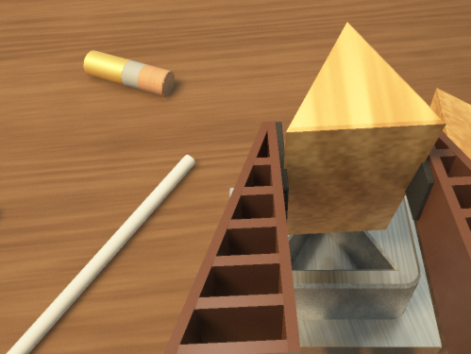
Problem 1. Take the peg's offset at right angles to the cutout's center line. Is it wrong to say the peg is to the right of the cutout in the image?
Yes

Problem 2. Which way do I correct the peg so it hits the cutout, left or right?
right

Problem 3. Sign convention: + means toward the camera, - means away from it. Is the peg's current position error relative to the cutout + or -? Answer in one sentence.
The error is -.

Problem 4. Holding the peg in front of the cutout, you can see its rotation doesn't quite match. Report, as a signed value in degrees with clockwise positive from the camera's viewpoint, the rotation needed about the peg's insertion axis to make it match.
+2.8 degrees

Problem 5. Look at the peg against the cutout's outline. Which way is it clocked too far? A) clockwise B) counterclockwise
B

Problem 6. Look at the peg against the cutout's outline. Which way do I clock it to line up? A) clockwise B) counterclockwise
A

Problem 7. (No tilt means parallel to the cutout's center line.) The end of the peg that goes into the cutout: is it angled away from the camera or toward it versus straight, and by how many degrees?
Away from the camera, 11.3°

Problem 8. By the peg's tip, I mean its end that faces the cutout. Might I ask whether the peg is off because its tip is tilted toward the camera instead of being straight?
No

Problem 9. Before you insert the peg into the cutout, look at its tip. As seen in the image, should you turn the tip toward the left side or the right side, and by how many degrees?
The right side, 2.5 degrees
